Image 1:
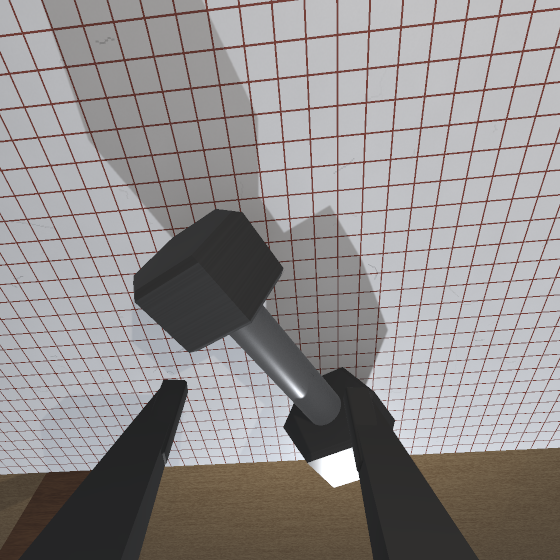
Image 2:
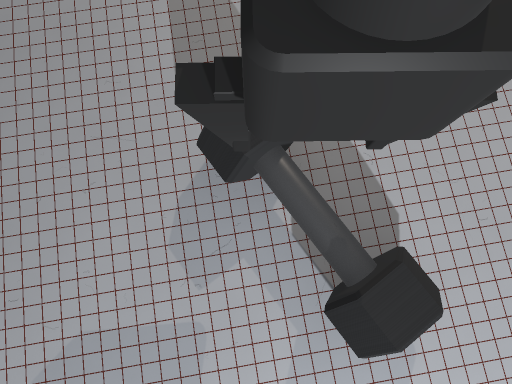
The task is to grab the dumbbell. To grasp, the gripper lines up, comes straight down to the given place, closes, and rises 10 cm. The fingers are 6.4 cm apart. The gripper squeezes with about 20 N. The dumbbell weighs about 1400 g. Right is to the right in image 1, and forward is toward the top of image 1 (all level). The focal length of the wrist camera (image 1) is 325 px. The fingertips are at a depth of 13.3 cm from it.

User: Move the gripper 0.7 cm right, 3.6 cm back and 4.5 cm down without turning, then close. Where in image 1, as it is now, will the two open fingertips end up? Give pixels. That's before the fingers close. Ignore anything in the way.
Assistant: (228, 366) and (337, 371)

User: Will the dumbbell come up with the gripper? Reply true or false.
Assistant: false

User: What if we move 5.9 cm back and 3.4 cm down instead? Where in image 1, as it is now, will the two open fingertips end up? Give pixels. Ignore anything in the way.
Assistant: (216, 407) and (324, 411)

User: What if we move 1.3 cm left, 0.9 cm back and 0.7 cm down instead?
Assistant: (165, 386) and (309, 392)

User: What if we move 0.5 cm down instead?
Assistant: (190, 376) and (342, 383)

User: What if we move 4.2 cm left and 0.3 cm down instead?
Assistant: (88, 379) and (242, 386)
